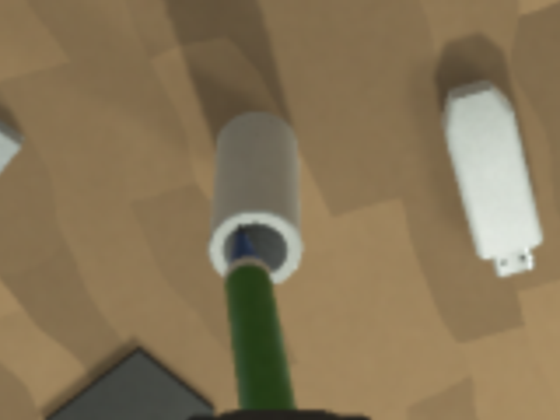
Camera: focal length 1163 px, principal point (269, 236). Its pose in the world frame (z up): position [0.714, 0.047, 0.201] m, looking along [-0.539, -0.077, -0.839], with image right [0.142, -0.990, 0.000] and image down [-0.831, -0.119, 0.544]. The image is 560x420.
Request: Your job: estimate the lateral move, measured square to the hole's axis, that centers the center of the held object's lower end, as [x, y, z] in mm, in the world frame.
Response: [-8.6, -3.7, 0.0]

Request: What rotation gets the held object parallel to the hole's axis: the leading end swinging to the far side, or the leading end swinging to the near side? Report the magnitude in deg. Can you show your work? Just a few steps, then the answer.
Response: If it were straight, the held object would be seen about 33° from end-on
It's seen about 28° from end-on
Its tail end leans 33 - 28 = 5° to the near side, so its leading end points to the far side
Answer: 5° to the near side

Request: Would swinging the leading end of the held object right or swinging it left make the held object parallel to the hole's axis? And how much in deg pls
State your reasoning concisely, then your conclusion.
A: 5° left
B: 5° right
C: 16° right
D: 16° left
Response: Leading end at (239, 226)
30 mm back along its center line: (254, 326)
If it were straight, that would be at (234, 341)
The difference has a component of 20.1 px right
At about 7.17 px/mm, that's 20.1 / 7.17 = 2.8 mm
Its tail end leans asin(2.8 / 30) = 5° that way, so its leading end points left
Answer: B

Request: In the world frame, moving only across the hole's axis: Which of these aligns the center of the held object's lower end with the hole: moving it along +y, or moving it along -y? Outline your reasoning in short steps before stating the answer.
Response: Move right ≈ 2.8 mm, along [0.11, -0.99, 0.00]
Move to the far side ≈ 8.9 mm, along [-0.99, -0.11, 0.00]
y: 2.8 × -0.99 + 8.9 × -0.11 = -3.8 mm
Answer: -y

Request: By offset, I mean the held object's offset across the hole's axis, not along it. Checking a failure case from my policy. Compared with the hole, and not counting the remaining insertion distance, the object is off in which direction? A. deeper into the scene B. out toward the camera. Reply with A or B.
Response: B

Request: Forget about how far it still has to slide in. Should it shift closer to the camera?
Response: No

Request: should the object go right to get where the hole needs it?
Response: yes

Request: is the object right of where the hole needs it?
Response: no

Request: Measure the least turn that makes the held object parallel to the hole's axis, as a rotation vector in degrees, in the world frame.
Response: [-5, -5, 0]

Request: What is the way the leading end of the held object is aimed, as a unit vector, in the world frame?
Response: [-0.09, 0.08, -0.99]

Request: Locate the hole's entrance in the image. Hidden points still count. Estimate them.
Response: (255, 250)

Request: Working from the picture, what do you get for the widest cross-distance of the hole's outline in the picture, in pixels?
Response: 66

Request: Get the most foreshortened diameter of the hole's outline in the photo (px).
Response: 54

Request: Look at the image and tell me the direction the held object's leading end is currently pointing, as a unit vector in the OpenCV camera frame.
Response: [-0.10, -0.47, 0.88]

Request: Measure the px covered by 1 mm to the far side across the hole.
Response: 4.9

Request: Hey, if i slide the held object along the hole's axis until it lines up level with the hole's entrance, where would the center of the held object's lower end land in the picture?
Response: (239, 205)

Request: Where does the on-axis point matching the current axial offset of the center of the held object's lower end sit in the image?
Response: (254, 271)
